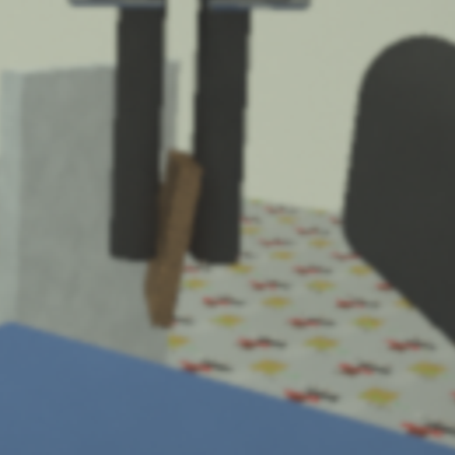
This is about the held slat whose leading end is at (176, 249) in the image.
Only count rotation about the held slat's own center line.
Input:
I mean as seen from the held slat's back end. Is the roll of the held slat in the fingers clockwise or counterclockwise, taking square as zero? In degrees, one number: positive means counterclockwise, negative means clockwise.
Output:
7.7
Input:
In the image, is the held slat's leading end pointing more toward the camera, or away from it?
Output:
toward
